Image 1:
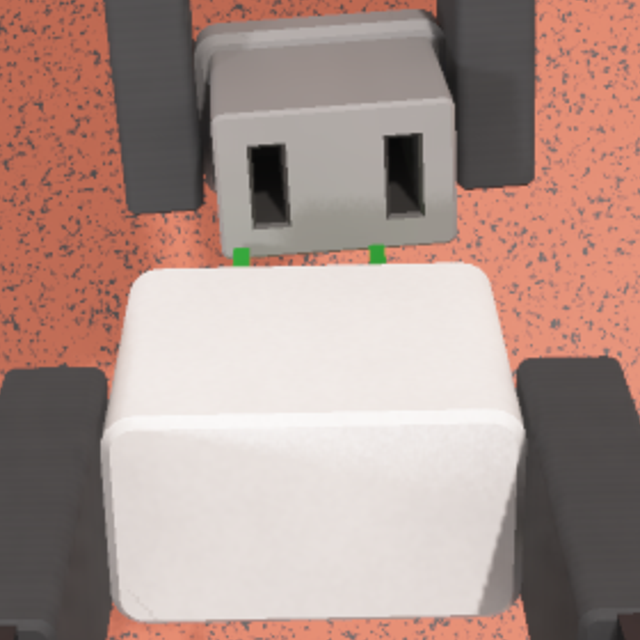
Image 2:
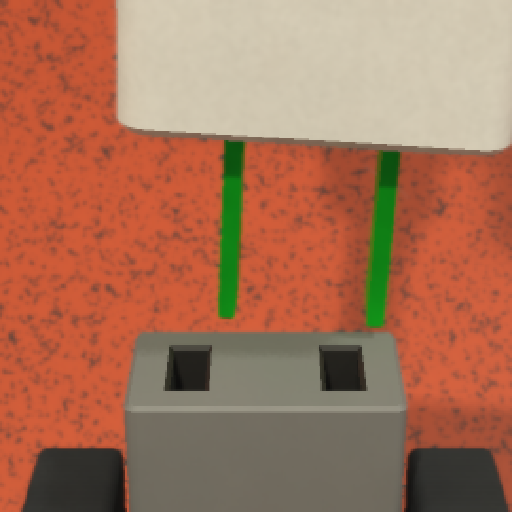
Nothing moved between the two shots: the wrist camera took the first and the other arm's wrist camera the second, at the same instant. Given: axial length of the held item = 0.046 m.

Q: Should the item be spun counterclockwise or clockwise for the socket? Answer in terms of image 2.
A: Counterclockwise

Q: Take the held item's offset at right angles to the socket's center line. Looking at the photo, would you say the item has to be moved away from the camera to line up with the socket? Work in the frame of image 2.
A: No

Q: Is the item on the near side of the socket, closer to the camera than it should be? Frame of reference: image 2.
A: No

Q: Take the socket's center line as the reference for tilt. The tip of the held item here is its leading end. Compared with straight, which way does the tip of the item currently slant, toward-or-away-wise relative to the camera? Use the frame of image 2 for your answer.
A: Away from the camera

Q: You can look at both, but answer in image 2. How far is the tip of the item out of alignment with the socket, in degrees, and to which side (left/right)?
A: 2.8 degrees, left

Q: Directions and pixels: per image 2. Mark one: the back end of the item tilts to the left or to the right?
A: right
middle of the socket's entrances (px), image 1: (336, 181)
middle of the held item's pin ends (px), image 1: (309, 275)
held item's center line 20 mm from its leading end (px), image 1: (311, 368)
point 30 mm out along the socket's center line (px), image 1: (363, 324)
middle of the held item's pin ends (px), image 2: (301, 309)
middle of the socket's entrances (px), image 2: (265, 366)
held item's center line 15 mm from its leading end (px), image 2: (312, 143)
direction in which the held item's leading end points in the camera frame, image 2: [-0.05, 0.83, 0.55]
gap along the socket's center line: 1 mm
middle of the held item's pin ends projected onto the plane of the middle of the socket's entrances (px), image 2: (300, 322)
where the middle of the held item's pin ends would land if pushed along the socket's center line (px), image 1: (308, 269)

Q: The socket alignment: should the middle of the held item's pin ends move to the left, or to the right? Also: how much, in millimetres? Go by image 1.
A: 4 mm right

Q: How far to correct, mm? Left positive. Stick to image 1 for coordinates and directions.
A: -4 mm

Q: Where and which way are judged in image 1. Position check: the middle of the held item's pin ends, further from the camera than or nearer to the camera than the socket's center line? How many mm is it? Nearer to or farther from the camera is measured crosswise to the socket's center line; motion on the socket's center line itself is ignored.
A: 8 mm further

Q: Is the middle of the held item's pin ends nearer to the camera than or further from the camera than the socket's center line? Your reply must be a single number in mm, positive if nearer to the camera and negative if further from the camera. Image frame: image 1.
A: -8
